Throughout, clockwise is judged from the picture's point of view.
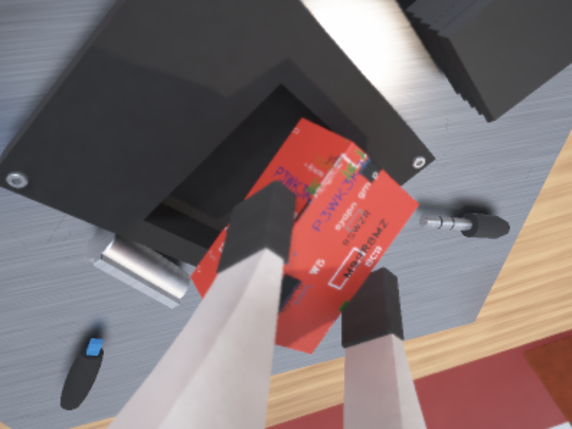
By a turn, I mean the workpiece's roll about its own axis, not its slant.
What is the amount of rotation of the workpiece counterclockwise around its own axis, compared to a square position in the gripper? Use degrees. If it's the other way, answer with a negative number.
5
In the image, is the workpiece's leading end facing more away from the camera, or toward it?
away
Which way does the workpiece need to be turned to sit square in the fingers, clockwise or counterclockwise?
clockwise
